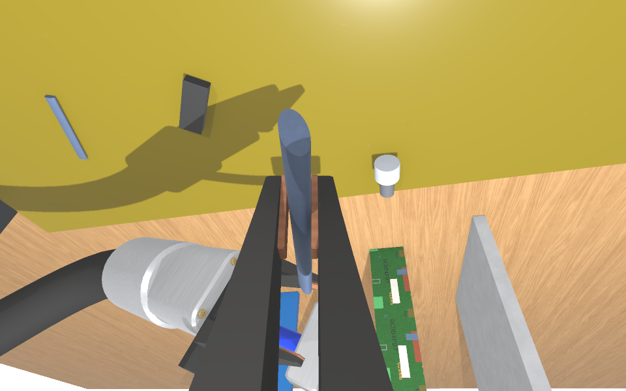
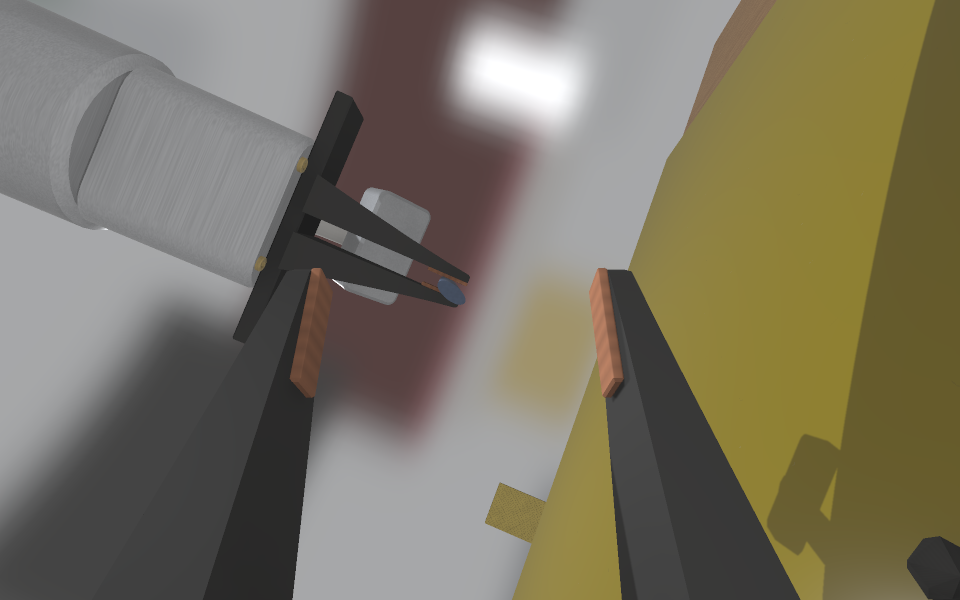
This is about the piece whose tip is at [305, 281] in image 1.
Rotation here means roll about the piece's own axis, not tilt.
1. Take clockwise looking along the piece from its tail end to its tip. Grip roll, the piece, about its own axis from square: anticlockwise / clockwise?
Anticlockwise
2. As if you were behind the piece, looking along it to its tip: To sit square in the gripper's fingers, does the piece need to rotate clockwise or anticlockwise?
Clockwise
